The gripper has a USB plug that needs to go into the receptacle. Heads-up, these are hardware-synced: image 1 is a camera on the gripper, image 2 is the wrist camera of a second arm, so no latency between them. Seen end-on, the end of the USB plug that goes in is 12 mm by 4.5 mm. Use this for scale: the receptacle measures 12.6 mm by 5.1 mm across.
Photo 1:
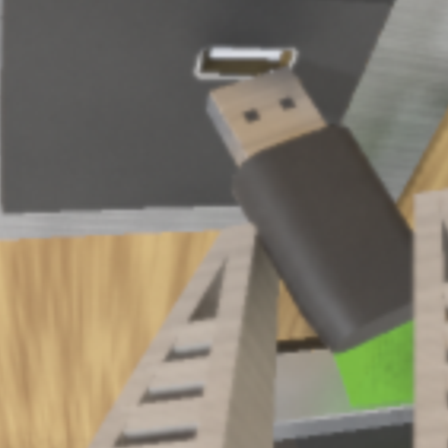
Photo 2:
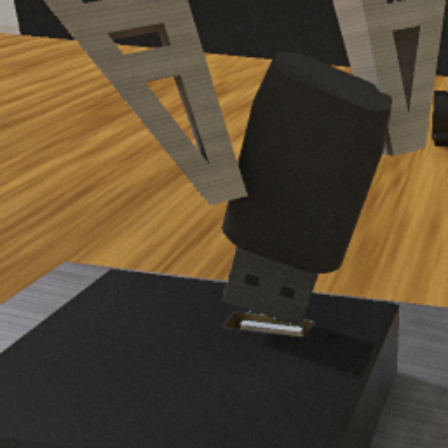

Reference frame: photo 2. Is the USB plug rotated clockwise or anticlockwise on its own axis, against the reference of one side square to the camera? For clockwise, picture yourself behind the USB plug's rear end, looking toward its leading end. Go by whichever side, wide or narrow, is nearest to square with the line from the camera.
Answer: Clockwise

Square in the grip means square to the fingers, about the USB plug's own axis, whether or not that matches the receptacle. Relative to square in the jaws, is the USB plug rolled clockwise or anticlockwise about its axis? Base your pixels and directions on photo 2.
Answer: Clockwise

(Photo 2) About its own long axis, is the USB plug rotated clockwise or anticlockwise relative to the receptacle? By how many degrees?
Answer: Anticlockwise, 7 degrees

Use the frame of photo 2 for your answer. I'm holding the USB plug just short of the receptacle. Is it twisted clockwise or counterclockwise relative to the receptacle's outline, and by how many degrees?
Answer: Counterclockwise, 7 degrees.

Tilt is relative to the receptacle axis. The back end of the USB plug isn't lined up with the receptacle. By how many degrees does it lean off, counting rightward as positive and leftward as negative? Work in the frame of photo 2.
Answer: +15°

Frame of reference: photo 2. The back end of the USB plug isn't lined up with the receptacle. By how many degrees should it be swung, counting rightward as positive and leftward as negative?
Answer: -15°

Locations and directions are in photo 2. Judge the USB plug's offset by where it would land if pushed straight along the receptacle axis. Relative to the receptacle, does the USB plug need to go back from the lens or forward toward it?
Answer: Back from the lens, 0.9 mm.

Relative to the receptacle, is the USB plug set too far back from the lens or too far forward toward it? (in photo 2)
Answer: Too far forward toward the lens, 0.9 mm.

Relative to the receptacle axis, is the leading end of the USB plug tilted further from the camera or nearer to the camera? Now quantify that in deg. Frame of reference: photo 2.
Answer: Further, 12 degrees

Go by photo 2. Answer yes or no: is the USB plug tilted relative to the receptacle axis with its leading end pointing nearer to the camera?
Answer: No

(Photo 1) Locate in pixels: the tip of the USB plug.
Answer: (247, 86)

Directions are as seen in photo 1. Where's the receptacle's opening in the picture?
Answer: (246, 62)

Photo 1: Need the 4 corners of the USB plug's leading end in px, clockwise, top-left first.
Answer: (209, 90), (289, 63), (283, 83), (205, 109)

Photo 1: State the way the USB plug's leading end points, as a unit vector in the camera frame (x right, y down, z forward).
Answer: [-0.49, -0.84, 0.22]

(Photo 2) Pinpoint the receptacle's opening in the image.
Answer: (269, 324)

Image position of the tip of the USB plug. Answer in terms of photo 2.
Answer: (264, 306)

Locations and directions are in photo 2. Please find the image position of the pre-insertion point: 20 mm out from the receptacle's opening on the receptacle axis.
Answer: (262, 202)

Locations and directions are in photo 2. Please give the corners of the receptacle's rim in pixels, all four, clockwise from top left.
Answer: (236, 312), (313, 321), (303, 337), (223, 327)

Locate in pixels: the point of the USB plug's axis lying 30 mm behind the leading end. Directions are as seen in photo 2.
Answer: (317, 133)

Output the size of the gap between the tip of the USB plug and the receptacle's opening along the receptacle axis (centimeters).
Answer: 0.36 cm

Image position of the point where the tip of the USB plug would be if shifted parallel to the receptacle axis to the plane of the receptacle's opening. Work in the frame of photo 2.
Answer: (265, 327)

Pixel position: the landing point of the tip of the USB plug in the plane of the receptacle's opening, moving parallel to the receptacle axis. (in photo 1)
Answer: (243, 67)
